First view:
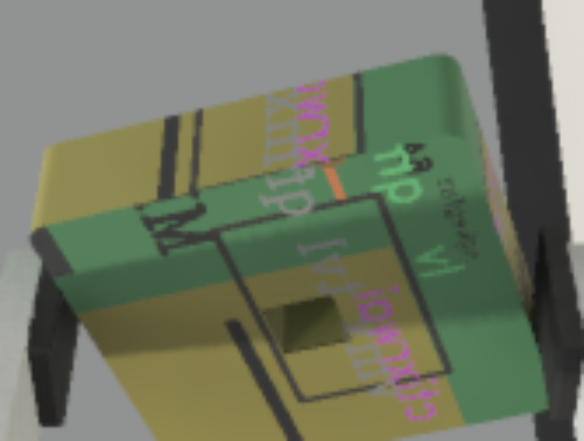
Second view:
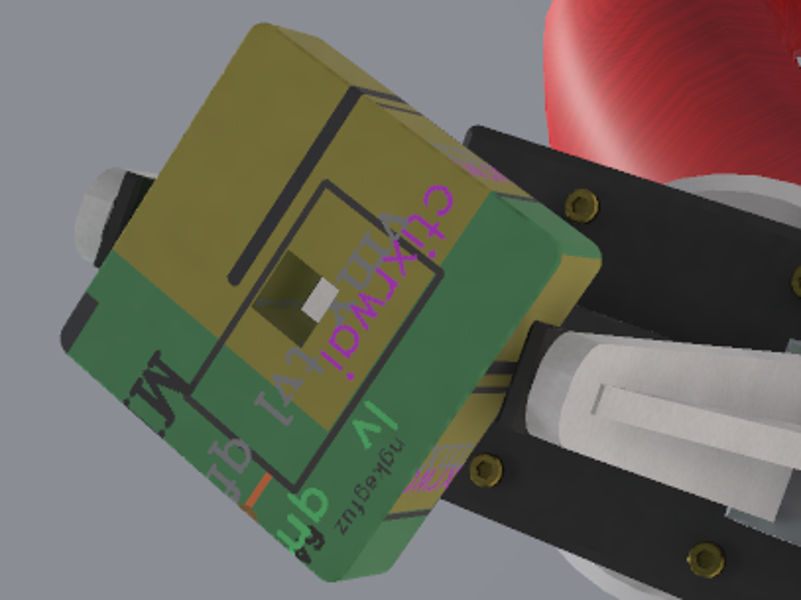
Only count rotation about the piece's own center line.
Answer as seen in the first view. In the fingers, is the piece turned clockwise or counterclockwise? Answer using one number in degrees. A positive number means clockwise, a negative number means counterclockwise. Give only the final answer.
-17

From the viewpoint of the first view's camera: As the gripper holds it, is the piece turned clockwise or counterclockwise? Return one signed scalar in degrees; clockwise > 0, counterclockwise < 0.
-17

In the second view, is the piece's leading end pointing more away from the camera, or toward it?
Toward
